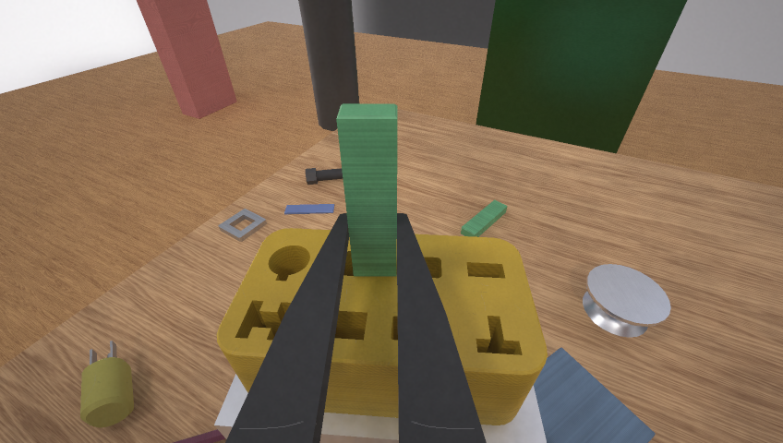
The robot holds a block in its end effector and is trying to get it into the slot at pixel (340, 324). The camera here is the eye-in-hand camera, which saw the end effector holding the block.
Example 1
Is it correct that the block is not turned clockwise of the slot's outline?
Yes
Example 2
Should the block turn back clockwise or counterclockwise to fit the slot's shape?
clockwise
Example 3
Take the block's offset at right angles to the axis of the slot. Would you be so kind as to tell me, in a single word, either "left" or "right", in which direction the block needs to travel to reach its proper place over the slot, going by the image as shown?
left
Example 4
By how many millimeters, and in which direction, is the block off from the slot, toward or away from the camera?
24.5 mm away from the camera
